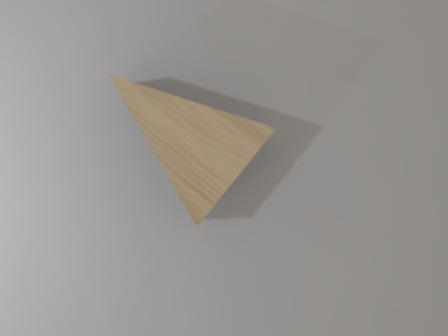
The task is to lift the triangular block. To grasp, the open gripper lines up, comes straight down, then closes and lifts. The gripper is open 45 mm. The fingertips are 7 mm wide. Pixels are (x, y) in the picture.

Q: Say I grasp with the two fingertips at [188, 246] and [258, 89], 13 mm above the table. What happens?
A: It's held firmly, and lifts cleanly.
